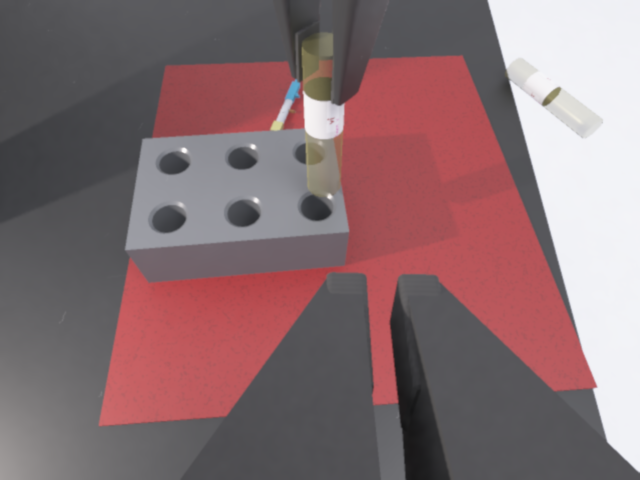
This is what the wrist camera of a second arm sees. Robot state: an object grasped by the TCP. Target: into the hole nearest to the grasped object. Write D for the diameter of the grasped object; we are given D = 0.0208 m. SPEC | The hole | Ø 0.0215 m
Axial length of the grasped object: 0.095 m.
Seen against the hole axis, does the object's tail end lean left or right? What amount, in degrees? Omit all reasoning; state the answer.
left, 1°
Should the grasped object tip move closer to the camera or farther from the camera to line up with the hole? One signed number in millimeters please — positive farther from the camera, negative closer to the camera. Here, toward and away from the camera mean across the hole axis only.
-8.5
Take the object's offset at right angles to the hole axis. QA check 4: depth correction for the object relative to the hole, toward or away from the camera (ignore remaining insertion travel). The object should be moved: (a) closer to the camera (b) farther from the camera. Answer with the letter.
a
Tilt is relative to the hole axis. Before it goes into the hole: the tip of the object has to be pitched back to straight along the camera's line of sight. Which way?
Away from the lens
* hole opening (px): (317, 205)
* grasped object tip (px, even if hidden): (323, 185)
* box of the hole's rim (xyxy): [300, 192, 333, 219]
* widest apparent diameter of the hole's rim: 33 px
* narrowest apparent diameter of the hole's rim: 27 px
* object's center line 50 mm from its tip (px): (324, 122)
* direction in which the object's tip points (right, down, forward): [0.01, 0.61, 0.79]
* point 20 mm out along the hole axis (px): (317, 186)
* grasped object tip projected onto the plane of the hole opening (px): (323, 195)
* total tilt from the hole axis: 5°
